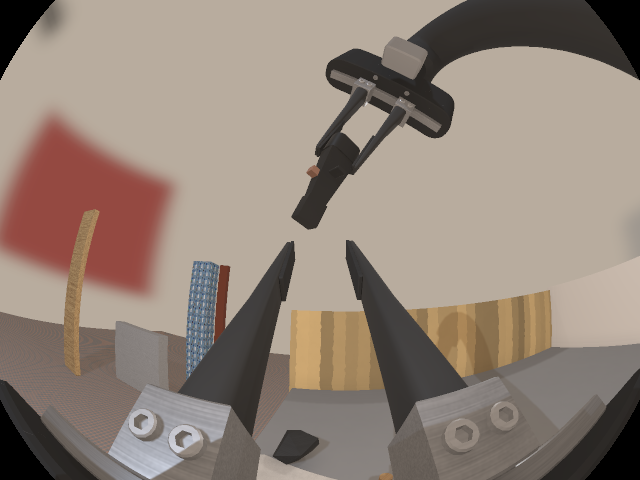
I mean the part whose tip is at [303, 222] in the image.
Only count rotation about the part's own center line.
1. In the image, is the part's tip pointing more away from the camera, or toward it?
Toward
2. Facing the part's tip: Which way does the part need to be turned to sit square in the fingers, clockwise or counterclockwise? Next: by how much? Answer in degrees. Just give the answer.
30° counterclockwise
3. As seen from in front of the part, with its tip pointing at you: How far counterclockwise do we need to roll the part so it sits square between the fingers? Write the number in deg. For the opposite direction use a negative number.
+30
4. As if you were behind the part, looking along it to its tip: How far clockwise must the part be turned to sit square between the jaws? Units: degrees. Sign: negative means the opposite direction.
+30
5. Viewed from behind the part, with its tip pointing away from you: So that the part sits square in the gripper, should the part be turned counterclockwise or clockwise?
Clockwise
